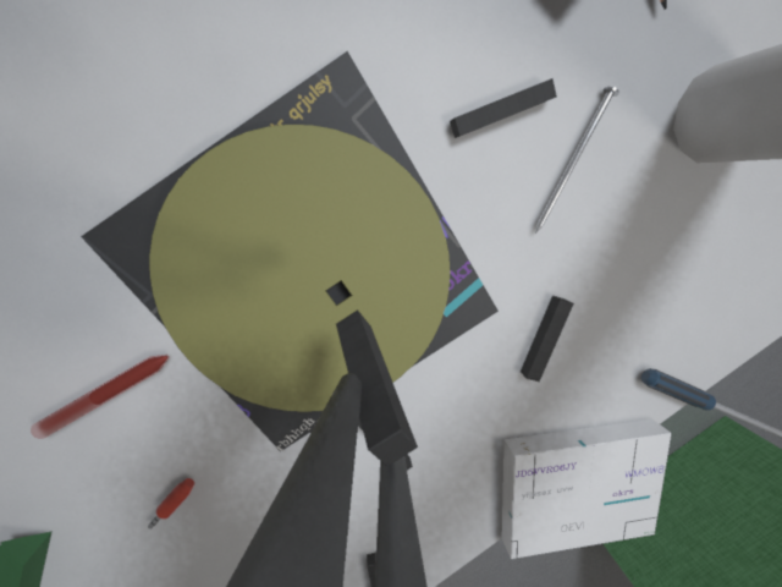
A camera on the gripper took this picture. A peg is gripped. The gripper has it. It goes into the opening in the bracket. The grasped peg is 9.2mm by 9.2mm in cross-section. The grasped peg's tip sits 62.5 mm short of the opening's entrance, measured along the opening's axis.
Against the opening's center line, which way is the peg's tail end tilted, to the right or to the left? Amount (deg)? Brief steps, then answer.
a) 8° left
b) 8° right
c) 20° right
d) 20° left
Leading end at (353, 324)
50 mm back along its center line: (390, 440)
If it were straight, that would be at (360, 401)
The difference has a component of 31.0 px to the right
At about 4.25 px/mm, that's 31.0 / 4.25 = 7.3 mm
Its tail end leans asin(7.3 / 50) = 8° that way, so its leading end points to the left
=> b
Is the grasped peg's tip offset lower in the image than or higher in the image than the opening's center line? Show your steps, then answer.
Leading end at (353, 324), opening at (338, 293)
Gap along the axis ≈ 62.5 mm
Pushed straight in, it lands at (349, 281)
Its miss has a component of 11.2 px toward the top of the picture
Scale that way ≈ 1.89 px/mm
Offset = 11.2 / 1.89 = 5.9 mm
=> Higher
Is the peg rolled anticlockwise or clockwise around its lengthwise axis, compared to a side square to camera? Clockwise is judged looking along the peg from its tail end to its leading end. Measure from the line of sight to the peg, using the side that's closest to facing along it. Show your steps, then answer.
Across its leading end, its midline runs from (342, 331) to (364, 317)
Square to the camera, that would run from (340, 328) to (365, 320)
So it's rolled about 18° anticlockwise
=> Anticlockwise
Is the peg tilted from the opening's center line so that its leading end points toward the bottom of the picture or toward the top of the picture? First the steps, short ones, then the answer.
Leading end at (353, 324)
50 mm back along its center line: (390, 440)
If it were straight, that would be at (360, 401)
The difference has a component of 46.8 px toward the bottom of the picture
At about 3.71 px/mm, that's 46.8 / 3.71 = 12.6 mm
Its tail end leans asin(12.6 / 50) = 15° that way, so its leading end points toward the top of the picture
=> Up
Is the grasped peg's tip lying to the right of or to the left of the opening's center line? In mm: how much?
Right, 5.7 mm
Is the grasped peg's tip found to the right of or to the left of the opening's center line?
Right
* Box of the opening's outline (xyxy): [324, 279, 352, 306]
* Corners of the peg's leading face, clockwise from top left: (335, 323), (357, 308), (371, 325), (349, 339)
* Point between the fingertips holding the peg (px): (372, 405)
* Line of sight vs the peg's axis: 36°
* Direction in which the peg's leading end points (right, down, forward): [-0.26, -0.50, 0.83]
